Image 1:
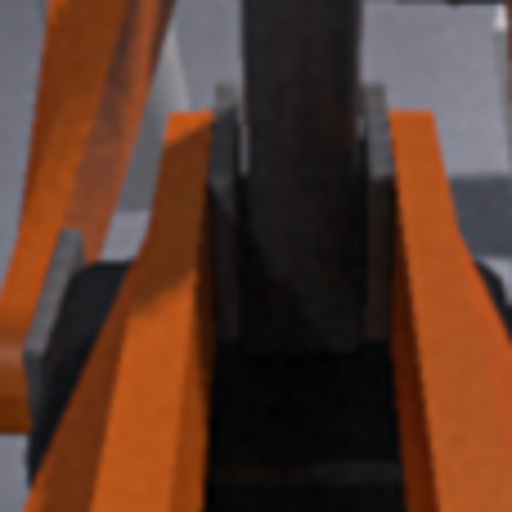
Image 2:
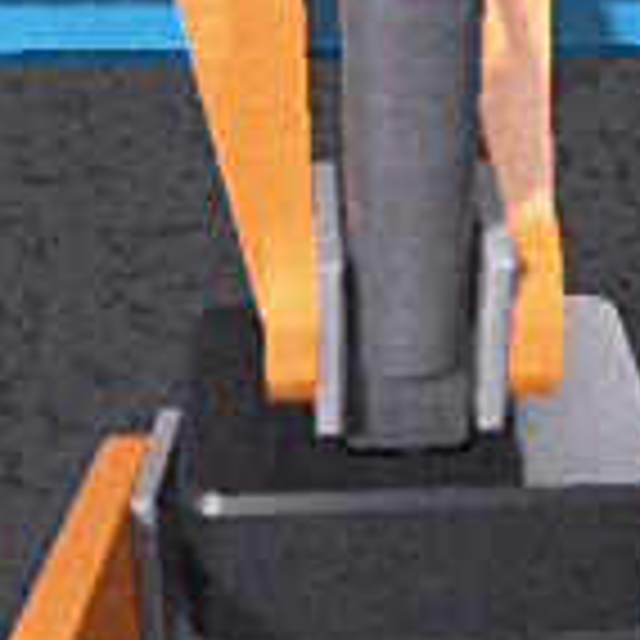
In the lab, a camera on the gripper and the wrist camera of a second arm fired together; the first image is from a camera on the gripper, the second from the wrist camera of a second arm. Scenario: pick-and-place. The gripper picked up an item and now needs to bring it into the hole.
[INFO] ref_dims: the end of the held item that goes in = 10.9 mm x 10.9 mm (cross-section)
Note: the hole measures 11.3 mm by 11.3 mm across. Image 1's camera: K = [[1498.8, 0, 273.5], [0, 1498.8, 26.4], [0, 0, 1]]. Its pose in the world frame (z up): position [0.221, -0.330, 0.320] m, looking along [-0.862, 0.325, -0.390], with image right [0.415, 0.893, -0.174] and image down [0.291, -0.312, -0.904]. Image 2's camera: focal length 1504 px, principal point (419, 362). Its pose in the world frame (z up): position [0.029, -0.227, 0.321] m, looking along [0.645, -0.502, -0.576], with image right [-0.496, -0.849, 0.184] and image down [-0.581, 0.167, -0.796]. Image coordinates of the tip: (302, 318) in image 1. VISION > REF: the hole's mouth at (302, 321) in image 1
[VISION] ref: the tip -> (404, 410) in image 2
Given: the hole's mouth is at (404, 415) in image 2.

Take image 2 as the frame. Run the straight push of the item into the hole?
Yes. It's lined up and straight, so slide it straight in.
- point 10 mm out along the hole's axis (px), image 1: (301, 229)
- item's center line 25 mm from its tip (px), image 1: (301, 74)
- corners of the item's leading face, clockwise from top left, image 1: (247, 285), (356, 285), (361, 353), (243, 353)
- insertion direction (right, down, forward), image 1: [0.01, 0.90, 0.43]
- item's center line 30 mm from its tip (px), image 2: (409, 95)
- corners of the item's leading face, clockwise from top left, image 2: (342, 378), (457, 374), (469, 445), (347, 449)
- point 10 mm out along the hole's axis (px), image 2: (406, 319)
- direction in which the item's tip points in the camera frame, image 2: [-0.02, 0.82, 0.57]
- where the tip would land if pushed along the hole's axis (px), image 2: (404, 414)
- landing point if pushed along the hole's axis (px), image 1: (302, 322)

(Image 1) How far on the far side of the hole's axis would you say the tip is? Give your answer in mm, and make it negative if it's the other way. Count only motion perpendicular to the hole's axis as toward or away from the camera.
-0.1
